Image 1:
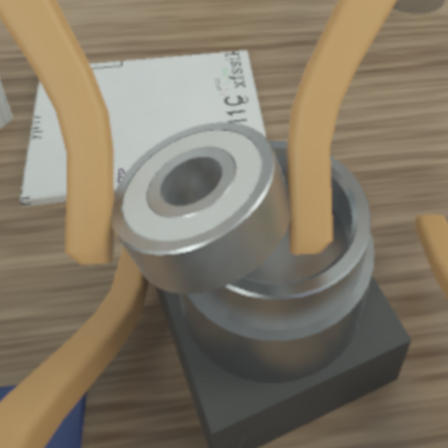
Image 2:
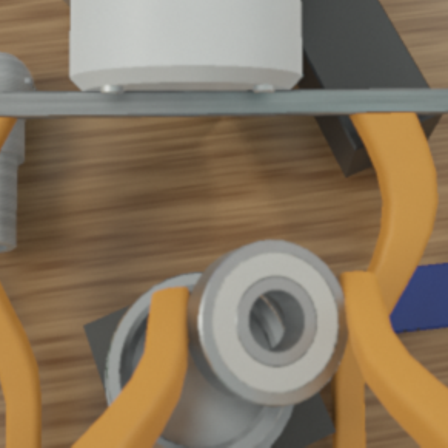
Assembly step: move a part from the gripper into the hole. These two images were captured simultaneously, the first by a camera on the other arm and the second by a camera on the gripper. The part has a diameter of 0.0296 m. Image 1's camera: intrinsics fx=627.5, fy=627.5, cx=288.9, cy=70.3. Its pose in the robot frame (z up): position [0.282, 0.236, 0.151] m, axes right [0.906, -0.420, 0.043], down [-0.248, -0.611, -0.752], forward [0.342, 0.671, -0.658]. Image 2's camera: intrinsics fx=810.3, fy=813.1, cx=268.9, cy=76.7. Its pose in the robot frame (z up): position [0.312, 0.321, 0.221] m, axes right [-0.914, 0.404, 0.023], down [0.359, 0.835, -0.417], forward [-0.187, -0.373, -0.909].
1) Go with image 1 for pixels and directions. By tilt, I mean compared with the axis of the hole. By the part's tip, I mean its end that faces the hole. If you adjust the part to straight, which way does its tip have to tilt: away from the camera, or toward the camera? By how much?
Away from the camera, 6.8 degrees
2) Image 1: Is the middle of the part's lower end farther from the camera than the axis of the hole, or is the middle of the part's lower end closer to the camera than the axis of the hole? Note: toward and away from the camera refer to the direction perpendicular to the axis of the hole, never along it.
Closer
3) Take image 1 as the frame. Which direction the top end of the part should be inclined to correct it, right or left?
It should be inclined to the right.
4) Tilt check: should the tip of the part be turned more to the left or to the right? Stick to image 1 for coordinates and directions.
left
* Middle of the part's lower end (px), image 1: [212, 220]
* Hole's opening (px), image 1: [276, 209]
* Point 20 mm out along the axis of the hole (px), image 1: [280, 140]
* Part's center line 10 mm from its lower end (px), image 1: [192, 182]
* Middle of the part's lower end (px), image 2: [258, 322]
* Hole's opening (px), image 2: [199, 365]
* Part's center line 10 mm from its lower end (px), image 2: [276, 320]
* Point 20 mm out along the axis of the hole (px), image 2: [193, 354]
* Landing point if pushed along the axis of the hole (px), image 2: [258, 327]
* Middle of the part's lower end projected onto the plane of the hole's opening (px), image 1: [214, 241]
